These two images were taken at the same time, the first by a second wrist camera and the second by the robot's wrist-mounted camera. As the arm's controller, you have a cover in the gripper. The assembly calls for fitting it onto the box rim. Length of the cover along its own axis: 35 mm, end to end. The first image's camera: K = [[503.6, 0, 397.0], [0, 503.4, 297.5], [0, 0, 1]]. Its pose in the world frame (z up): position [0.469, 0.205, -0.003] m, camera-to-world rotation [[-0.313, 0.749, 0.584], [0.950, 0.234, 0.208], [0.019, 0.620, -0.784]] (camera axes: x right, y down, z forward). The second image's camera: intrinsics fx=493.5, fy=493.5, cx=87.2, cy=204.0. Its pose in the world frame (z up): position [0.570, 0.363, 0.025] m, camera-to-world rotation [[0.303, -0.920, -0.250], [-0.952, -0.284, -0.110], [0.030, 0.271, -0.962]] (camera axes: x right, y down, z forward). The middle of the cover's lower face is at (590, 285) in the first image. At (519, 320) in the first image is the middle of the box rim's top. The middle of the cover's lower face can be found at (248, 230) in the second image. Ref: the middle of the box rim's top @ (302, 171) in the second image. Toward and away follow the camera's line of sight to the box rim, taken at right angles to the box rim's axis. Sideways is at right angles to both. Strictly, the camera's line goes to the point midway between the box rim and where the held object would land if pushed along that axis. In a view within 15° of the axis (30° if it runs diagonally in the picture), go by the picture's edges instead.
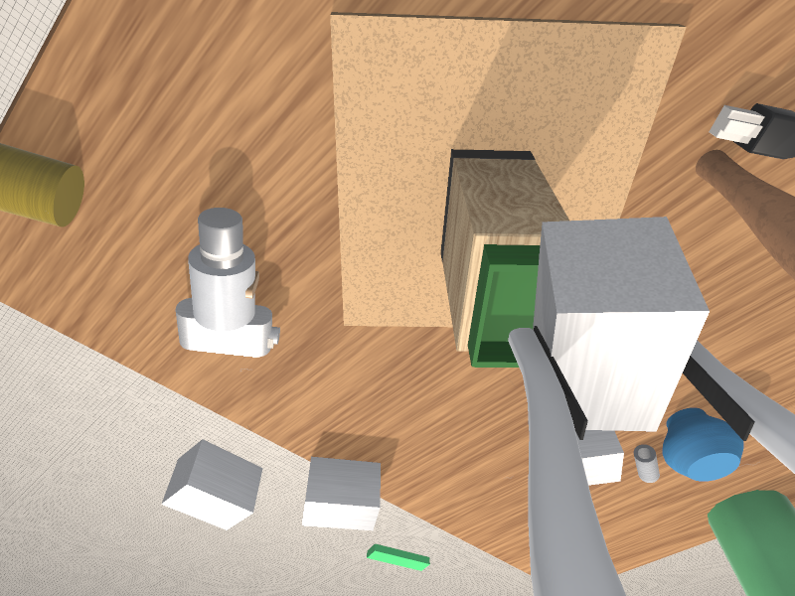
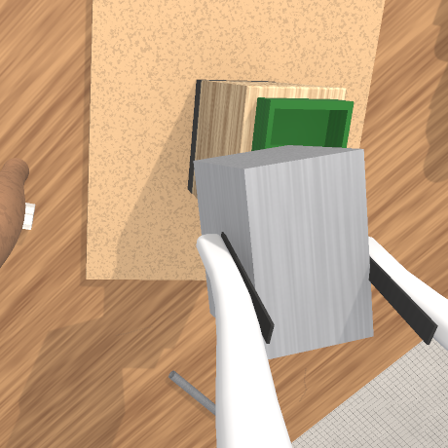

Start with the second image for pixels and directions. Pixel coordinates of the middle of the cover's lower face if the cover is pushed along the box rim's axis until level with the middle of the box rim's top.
(243, 225)

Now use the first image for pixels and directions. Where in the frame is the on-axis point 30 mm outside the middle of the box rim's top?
(540, 388)

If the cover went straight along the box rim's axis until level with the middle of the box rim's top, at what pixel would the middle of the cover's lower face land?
(585, 276)

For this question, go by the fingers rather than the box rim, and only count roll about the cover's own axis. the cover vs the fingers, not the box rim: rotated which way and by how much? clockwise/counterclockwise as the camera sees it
counterclockwise, 10°

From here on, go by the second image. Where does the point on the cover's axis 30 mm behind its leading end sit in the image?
(301, 252)

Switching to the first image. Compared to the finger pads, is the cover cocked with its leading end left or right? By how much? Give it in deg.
right, 7 deg

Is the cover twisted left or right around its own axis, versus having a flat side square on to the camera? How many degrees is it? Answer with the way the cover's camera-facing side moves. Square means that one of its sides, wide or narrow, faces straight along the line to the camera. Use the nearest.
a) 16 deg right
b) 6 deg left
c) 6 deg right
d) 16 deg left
a

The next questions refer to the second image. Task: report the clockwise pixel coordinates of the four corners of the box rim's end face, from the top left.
(270, 99), (354, 101), (331, 237), (254, 236)

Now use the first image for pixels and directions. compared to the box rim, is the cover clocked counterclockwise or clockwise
counterclockwise

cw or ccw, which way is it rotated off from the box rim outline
ccw

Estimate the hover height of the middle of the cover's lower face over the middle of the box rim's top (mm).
5.0 mm

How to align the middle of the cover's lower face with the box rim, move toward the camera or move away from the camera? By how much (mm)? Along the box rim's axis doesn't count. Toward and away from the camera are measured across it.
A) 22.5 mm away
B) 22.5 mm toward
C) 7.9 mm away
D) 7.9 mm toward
C

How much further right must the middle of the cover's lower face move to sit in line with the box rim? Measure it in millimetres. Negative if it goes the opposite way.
-24.4

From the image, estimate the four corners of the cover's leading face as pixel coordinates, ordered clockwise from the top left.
(542, 221), (666, 216), (629, 339), (531, 339)

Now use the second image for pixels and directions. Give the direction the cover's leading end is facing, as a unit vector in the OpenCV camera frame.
[-0.15, -0.15, 0.98]

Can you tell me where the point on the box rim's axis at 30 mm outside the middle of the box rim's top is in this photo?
(352, 194)

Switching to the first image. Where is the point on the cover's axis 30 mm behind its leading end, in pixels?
(608, 363)

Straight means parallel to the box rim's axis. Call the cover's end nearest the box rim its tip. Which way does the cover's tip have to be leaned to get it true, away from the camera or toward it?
Away

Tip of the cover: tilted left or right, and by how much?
Right by 9°

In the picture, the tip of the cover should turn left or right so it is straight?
left

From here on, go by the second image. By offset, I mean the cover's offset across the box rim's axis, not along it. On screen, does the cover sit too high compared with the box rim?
No

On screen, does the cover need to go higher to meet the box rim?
Yes
